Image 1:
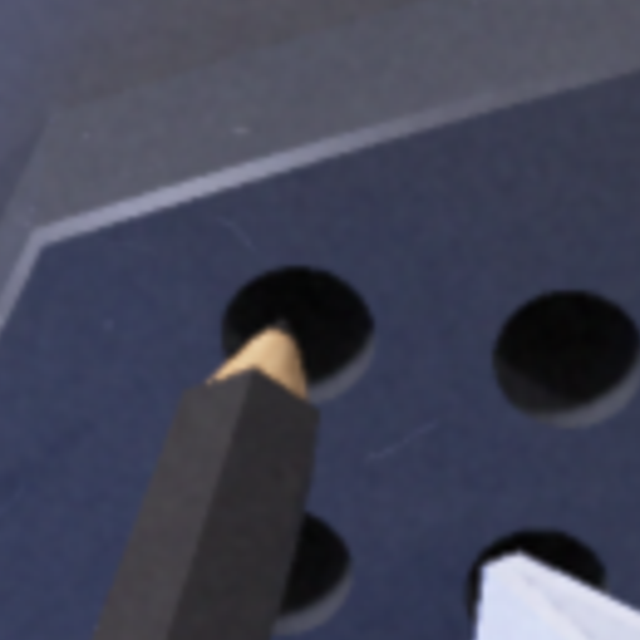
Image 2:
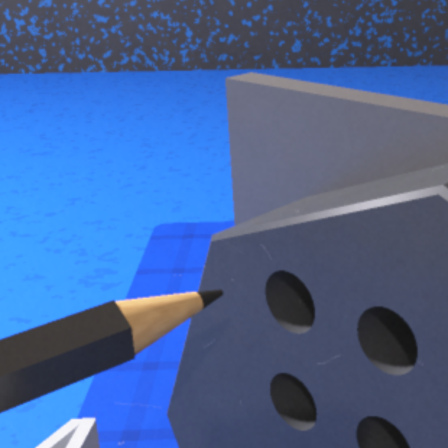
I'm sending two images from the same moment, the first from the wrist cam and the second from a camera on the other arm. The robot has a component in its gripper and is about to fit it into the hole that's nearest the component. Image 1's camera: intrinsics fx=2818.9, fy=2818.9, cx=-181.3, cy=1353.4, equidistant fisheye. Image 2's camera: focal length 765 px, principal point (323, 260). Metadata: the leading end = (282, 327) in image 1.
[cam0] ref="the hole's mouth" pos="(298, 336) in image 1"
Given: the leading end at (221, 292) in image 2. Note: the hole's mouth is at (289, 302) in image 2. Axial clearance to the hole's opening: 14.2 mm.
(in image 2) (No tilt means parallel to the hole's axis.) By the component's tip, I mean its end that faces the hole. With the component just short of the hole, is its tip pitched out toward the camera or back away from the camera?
Out toward the camera

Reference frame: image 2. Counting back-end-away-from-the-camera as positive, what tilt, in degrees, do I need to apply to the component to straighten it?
-6 degrees

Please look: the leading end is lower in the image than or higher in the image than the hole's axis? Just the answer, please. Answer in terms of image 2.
Higher

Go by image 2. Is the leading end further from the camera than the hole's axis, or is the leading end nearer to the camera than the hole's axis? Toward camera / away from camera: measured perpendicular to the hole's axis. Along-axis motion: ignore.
Nearer

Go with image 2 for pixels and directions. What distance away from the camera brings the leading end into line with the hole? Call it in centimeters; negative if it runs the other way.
0.25

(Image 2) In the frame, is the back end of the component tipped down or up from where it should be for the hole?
up
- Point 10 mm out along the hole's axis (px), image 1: (300, 389)
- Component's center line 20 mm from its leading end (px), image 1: (246, 442)
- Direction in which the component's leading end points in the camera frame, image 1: [0.26, -0.69, 0.68]
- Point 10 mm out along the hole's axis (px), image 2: (250, 323)
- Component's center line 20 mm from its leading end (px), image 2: (111, 333)
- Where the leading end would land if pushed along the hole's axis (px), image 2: (280, 264)
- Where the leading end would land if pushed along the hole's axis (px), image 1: (279, 253)
